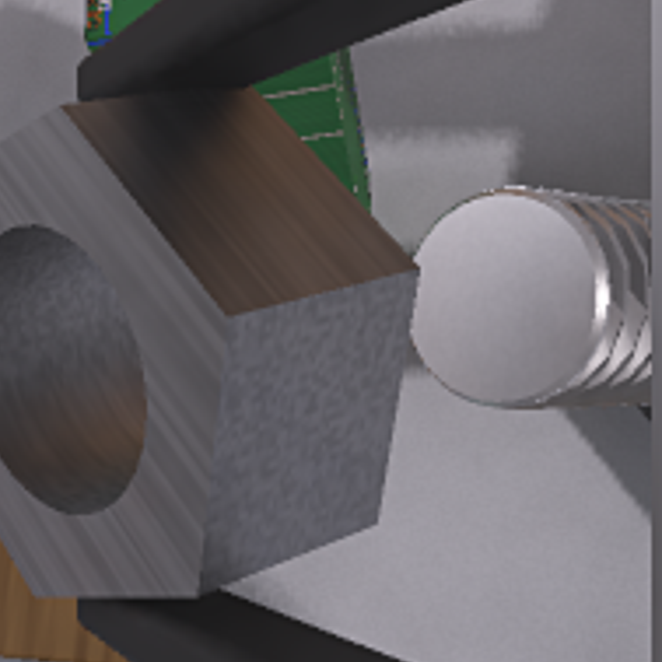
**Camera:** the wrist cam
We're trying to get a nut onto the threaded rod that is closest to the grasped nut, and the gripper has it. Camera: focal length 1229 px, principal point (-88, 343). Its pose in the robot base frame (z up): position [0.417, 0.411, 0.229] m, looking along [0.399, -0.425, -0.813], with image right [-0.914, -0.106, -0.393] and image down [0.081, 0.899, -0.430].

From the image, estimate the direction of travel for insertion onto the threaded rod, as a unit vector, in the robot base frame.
[-0.58, -0.31, -0.75]
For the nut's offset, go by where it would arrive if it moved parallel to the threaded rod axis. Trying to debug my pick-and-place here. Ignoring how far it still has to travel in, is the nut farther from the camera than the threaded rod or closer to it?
Farther
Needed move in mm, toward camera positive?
2.1 mm
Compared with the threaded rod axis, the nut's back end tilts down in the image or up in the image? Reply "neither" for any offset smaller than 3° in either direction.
down
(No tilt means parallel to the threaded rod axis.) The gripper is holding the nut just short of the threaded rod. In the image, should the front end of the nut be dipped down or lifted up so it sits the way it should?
down
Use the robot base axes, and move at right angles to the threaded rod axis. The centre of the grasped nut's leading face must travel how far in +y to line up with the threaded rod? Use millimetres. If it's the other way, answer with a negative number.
-2.0
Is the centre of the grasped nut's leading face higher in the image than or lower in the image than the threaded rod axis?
lower
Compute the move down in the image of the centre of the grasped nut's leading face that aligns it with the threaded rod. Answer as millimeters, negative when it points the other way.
-3.1
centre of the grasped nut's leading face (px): (224, 325)
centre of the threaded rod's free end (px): (494, 298)
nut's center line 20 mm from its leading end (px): (49, 370)
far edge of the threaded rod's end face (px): (406, 297)
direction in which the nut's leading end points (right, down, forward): [0.85, -0.20, 0.49]
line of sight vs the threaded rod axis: 34°
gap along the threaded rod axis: 36.7 mm
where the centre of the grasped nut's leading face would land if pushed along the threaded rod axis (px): (475, 327)
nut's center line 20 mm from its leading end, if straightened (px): (48, 323)
